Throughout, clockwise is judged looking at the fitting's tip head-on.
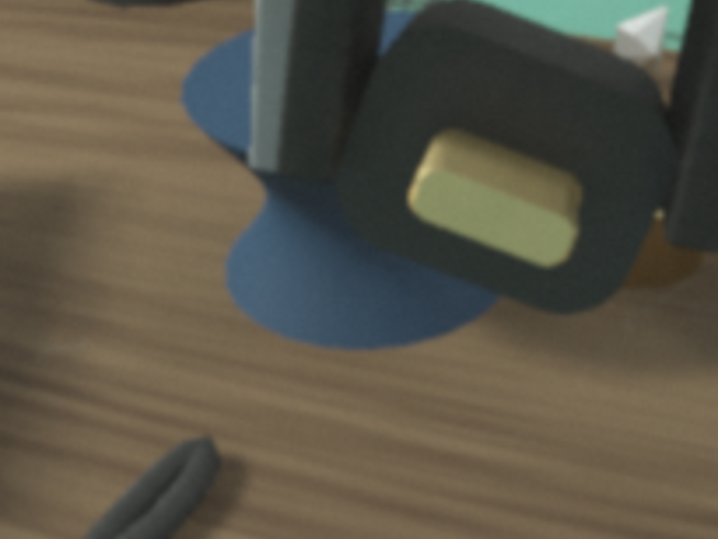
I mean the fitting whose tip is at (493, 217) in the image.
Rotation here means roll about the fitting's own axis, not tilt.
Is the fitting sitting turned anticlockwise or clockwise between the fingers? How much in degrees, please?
12° clockwise
